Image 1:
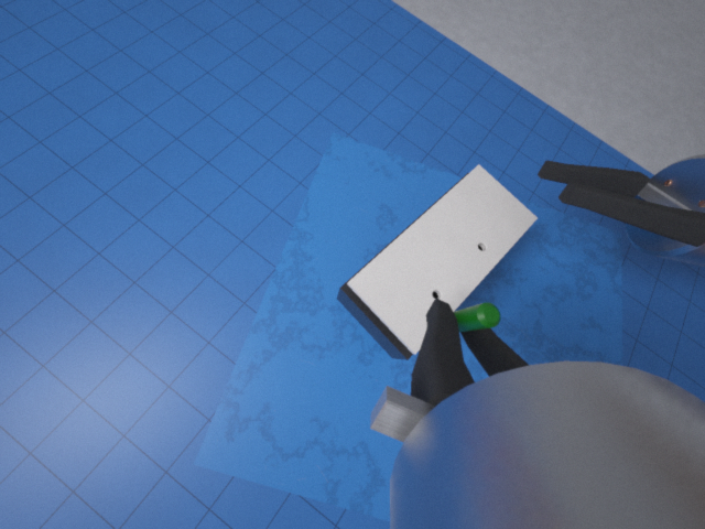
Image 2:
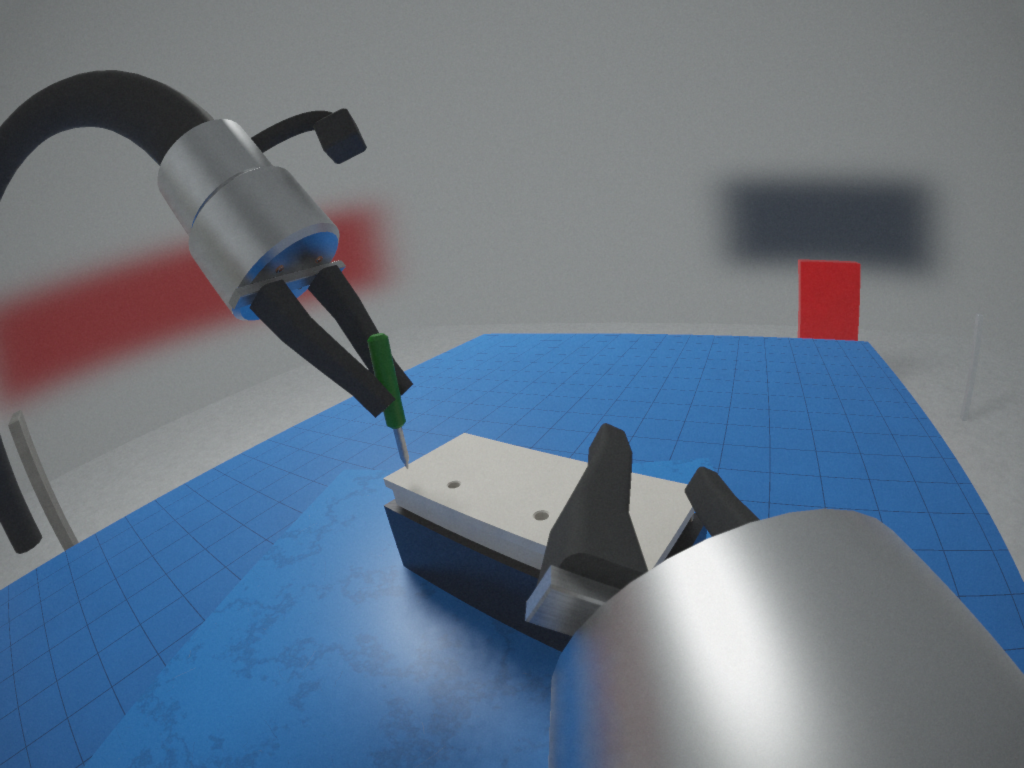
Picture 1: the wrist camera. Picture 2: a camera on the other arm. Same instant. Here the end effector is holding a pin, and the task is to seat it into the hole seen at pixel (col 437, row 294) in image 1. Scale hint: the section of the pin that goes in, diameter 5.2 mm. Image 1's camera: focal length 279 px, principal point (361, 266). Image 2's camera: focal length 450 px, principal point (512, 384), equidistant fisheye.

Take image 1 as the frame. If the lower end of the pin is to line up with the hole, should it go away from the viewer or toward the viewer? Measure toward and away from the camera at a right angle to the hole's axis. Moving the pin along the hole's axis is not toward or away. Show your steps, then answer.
Image 1: tip at (426, 328), hole at (437, 294)
Image 2: tip at (407, 468), hole at (454, 484)
Let g be the gap along the axis, d the offset away from image 1's camera, and s the offset downward in image 1
s ≈ 20.3 mm
In image 1 it looks -17.3 mm out along the axis: 0.43 g + 0.9 d - 0.1 s = -17.3
In image 2 it looks 14.1 mm out along the axis: 0.87 g - 0.48 d - 0.12 s = 14.1
Solving: g = 7.6 mm, d = -20.6 mm
So: away
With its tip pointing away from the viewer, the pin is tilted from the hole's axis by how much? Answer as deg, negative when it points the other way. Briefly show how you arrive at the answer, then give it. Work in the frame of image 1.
Tip at (426, 328)
50 mm back along its center line: (460, 321)
If it were straight, that would be at (460, 321)
The difference has a component of 0.0 px toward the viewer
At about 1.69 px/mm, that's 0.0 / 1.69 = 0.0 mm
Its tail end leans asin(0.0 / 50) = 0° that way
So: 0
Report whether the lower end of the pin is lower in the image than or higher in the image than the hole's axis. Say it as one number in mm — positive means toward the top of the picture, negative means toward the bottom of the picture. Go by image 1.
-20.3
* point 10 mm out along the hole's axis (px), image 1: (442, 292)
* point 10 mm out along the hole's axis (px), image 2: (450, 469)
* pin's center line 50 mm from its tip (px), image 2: (388, 387)
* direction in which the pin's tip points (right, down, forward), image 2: [0.13, 0.94, 0.31]
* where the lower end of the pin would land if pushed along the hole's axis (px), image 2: (410, 480)
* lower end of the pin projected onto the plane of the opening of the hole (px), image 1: (423, 328)
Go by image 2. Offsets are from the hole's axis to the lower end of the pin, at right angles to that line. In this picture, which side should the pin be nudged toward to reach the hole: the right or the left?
It should be nudged toward the right.
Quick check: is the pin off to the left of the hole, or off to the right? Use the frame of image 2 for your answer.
It's off to the left.
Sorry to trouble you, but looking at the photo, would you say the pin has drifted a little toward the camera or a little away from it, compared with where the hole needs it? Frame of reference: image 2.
away
